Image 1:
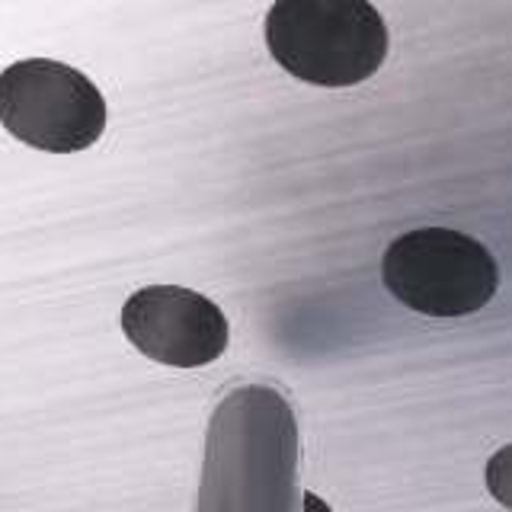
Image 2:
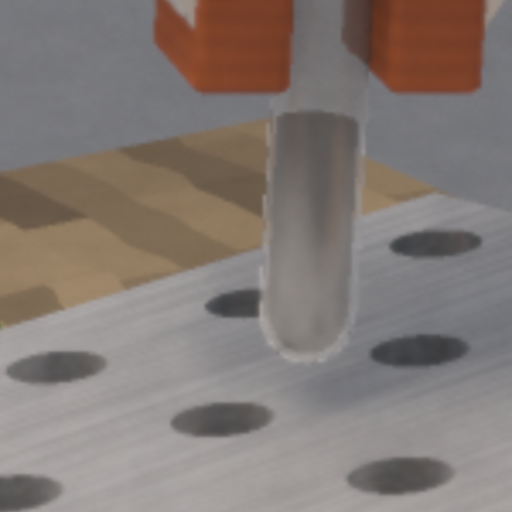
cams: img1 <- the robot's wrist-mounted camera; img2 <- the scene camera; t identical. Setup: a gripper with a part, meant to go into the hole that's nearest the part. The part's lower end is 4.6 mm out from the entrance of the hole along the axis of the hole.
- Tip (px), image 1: [256, 387]
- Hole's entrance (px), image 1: [174, 326]
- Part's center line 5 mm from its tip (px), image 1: [251, 439]
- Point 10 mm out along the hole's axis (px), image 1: [144, 422]
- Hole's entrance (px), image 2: [222, 419]
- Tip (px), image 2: [305, 359]
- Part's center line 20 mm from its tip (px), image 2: [316, 147]
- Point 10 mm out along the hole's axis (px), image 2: [213, 314]
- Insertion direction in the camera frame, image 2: [0.02, 0.94, 0.33]
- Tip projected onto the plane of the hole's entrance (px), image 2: [309, 407]
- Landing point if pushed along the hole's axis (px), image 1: [267, 344]
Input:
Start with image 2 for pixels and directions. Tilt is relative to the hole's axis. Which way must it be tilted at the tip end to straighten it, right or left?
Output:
right
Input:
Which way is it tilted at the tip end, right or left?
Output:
left
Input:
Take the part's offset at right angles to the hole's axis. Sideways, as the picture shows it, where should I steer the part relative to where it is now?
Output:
Further left
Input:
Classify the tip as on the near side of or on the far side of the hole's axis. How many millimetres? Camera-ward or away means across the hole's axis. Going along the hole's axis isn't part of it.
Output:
1.4 mm to the far side
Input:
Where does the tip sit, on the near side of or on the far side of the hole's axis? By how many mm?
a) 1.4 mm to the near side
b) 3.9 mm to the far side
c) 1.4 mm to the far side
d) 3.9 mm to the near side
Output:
c
